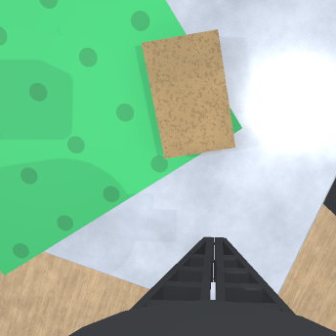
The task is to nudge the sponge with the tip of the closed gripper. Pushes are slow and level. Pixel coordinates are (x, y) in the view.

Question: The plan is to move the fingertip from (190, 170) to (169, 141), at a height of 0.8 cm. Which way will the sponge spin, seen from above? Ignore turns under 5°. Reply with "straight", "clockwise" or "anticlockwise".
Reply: clockwise

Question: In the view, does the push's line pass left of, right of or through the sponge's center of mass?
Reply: Left of it

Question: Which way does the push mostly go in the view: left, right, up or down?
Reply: up
